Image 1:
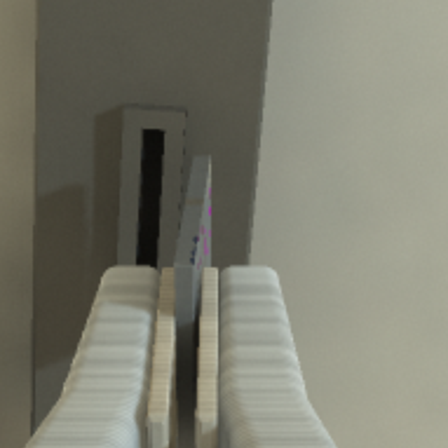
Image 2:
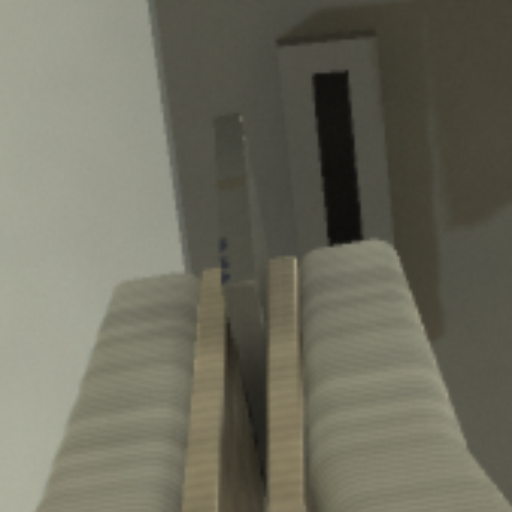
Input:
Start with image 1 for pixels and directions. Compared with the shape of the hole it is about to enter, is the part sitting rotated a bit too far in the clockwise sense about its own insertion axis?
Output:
No
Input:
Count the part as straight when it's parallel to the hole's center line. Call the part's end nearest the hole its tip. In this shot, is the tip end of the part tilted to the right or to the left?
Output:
It's tilted to the right.
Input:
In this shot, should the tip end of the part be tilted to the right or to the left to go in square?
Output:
It should be tilted to the left.
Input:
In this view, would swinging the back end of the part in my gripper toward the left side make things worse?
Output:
Yes
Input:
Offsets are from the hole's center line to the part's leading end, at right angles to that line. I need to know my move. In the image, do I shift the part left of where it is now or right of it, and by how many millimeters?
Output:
Left of it, 7.3 mm
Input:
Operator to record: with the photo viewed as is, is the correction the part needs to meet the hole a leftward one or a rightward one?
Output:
Leftward
